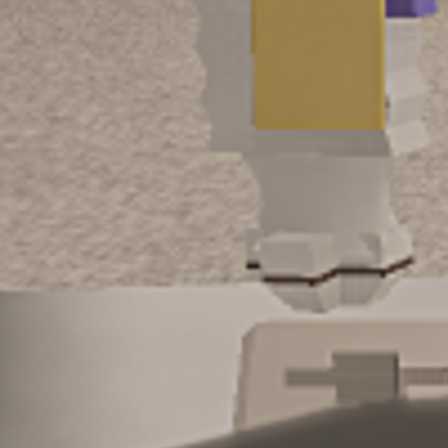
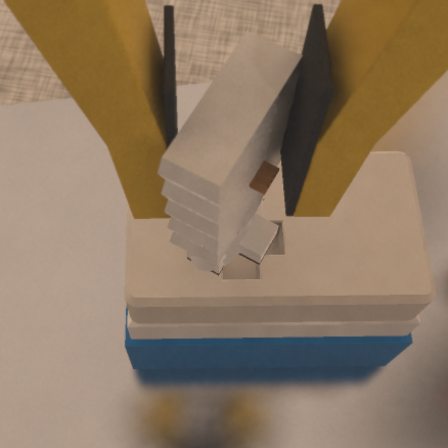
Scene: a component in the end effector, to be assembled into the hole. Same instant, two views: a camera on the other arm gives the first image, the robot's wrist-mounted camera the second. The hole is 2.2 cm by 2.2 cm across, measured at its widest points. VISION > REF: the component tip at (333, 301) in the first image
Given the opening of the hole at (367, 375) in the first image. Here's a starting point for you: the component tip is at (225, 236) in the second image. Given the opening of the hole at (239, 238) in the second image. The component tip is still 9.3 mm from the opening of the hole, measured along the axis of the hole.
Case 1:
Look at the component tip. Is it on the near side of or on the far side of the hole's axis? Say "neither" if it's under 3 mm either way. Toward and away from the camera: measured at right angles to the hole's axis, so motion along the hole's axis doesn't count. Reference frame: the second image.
near side
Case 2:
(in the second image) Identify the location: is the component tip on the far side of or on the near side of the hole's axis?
near side
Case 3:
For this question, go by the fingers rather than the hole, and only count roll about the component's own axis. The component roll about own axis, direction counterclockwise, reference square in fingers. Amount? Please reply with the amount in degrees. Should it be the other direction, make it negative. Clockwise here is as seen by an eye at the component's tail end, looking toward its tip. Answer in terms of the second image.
-31
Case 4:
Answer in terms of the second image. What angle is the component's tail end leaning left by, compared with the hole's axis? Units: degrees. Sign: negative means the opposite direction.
1
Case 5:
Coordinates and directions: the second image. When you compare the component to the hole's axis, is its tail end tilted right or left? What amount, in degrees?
1° left
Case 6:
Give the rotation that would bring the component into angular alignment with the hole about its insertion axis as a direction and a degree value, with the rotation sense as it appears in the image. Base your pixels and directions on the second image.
anticlockwise 31 deg
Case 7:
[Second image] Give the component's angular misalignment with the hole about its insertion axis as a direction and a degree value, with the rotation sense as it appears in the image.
clockwise 31 deg
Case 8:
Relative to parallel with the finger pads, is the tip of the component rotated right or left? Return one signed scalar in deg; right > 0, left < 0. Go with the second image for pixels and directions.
2
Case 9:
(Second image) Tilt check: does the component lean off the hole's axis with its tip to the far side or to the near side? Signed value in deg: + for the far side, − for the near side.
5
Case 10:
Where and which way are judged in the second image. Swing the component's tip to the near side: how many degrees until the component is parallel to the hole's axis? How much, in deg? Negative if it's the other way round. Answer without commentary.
5
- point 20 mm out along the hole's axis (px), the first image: (366, 230)
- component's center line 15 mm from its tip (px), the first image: (323, 191)
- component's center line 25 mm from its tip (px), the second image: (228, 187)
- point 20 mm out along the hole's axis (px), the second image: (246, 196)
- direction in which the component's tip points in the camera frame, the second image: [0.03, 0.32, 0.95]
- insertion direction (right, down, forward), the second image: [0.00, 0.39, 0.92]
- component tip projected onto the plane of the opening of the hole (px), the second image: (223, 254)
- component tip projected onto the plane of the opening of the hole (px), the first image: (334, 366)
